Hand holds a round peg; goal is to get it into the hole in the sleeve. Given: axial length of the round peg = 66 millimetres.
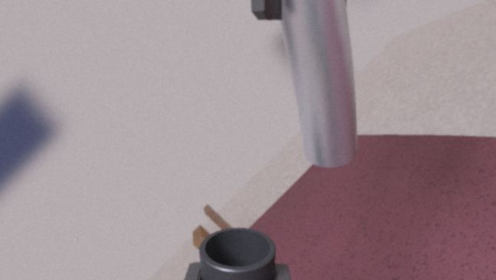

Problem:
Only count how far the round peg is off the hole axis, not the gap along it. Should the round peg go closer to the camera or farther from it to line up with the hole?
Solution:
Closer
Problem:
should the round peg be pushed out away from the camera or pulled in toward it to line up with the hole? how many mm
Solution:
pulled in toward the camera, 16.2 mm
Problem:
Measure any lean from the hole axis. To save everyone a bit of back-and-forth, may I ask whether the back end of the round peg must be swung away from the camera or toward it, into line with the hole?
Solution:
Away
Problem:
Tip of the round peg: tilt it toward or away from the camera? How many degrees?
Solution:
Toward, 20°
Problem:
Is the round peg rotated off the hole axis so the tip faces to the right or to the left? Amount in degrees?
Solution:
Right, 11 deg
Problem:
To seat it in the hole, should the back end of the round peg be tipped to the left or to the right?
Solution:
right
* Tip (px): (330,150)
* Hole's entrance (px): (237,246)
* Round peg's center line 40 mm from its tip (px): (314,25)
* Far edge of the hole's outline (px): (242,230)
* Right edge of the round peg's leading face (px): (357,147)
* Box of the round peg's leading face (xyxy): [304, 135, 357, 167]
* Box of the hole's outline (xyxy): [204, 229, 269, 266]
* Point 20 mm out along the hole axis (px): (236,188)
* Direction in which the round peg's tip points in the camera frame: [0.26, 0.74, 0.63]
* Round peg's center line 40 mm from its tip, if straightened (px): (336,24)
